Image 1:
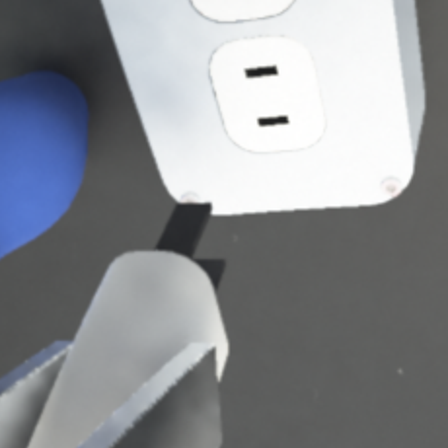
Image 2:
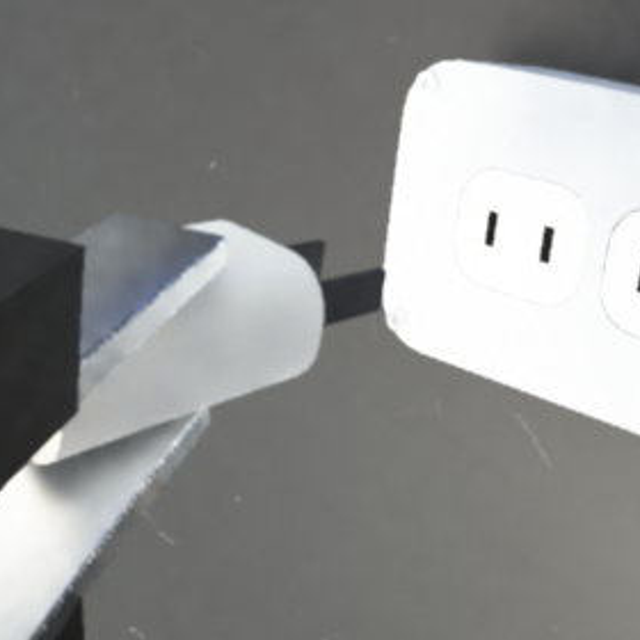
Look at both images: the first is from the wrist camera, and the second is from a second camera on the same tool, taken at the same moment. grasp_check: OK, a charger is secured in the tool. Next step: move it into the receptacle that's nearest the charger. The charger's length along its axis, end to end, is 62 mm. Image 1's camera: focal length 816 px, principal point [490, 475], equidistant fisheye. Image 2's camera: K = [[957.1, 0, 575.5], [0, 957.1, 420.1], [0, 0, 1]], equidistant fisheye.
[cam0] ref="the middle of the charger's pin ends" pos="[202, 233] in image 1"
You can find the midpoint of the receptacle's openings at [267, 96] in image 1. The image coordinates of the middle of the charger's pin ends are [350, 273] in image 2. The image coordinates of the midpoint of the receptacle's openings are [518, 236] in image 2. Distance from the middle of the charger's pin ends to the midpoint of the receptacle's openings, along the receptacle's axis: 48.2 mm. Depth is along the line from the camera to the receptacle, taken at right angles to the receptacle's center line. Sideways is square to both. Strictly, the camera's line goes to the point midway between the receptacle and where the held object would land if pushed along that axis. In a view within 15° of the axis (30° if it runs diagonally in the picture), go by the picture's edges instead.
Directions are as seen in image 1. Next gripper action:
Twist the charger 5.7° counterclockwise, as seen from its tail end. Then push it straight in.
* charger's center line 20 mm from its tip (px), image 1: [169, 313]
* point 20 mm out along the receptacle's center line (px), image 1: [243, 145]
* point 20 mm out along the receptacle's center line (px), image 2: [457, 249]
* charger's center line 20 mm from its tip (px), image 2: [253, 296]
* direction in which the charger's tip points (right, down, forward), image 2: [0.48, -0.27, 0.84]
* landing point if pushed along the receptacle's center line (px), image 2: [519, 237]
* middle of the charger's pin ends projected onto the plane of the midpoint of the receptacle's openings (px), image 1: [267, 95]
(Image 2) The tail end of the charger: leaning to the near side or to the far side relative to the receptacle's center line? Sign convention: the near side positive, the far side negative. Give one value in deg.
0.0
